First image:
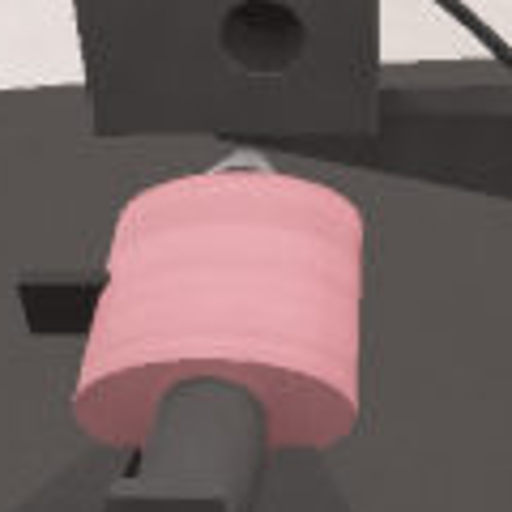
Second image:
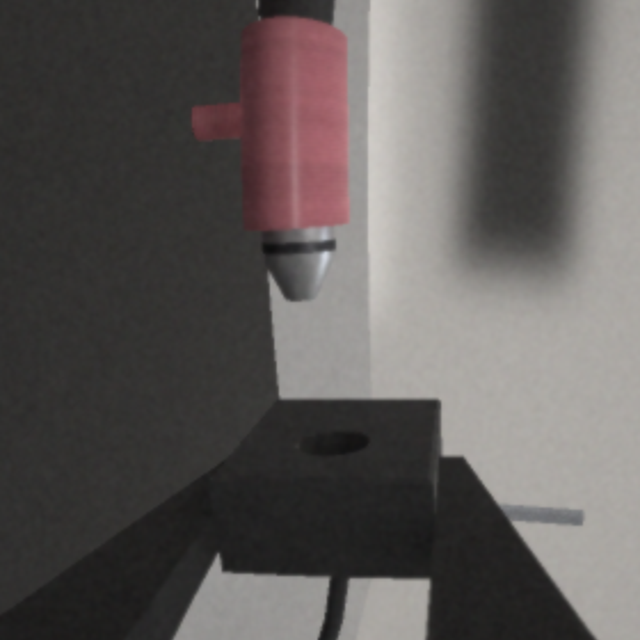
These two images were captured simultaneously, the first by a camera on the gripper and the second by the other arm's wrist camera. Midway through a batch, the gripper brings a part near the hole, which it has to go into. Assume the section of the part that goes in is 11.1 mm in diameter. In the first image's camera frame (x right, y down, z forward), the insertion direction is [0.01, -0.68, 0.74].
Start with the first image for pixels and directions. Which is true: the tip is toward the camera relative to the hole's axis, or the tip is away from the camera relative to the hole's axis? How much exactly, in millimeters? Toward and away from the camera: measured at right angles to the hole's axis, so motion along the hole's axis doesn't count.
4 mm away
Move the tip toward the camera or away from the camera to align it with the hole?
Toward
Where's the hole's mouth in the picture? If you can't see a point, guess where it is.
[262, 38]
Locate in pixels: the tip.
[248, 166]
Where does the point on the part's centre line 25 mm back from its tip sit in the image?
[226, 310]
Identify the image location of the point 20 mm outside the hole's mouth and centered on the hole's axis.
[248, 125]
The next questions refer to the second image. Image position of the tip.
[301, 298]
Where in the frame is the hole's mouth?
[333, 442]
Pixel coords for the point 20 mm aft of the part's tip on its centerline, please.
[296, 167]
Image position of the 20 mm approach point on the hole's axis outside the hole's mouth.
[326, 318]
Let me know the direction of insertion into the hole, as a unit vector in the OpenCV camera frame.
[0.00, 0.96, 0.27]
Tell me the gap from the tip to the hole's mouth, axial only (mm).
23
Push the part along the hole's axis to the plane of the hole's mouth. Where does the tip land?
[309, 442]
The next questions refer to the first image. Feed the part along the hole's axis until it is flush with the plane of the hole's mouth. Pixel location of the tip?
[264, 63]
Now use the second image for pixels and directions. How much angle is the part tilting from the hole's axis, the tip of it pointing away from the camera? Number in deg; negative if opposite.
0
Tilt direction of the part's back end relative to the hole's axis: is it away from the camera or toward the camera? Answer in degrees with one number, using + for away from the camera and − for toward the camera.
0
